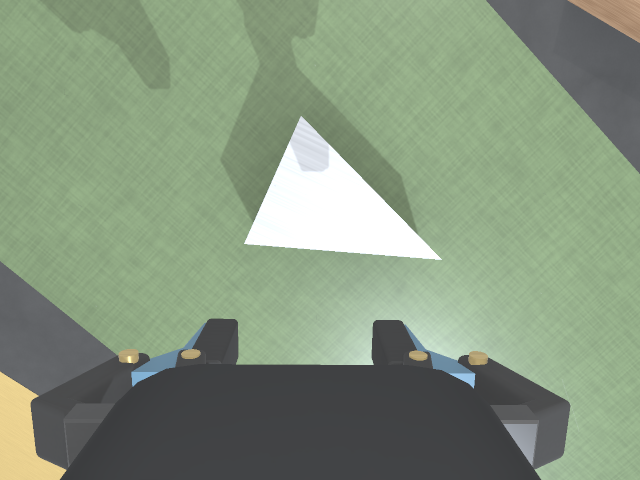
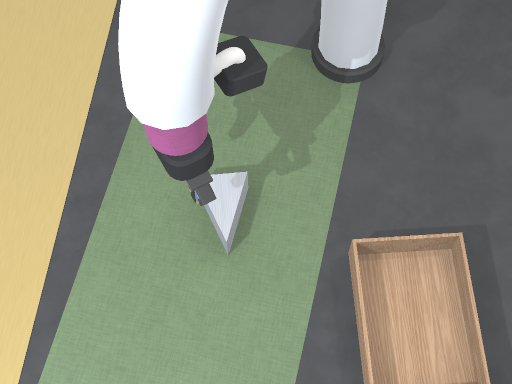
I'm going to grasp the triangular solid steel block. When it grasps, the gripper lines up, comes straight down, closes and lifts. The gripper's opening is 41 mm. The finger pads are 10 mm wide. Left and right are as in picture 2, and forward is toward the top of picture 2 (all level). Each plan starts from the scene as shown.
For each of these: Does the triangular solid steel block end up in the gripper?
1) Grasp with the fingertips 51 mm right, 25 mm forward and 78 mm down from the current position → No.
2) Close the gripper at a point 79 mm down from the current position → No.
